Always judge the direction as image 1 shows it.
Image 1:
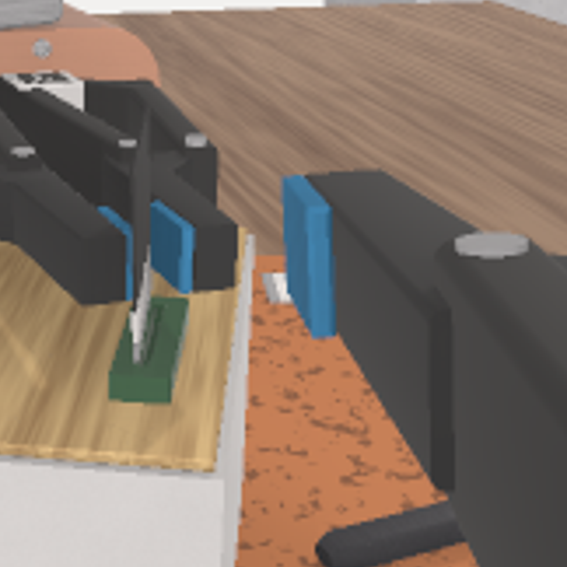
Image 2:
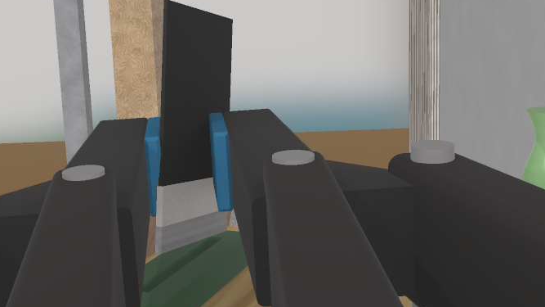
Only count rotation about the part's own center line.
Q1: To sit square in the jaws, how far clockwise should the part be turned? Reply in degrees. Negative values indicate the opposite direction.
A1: -26
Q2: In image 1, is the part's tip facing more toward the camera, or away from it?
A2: away
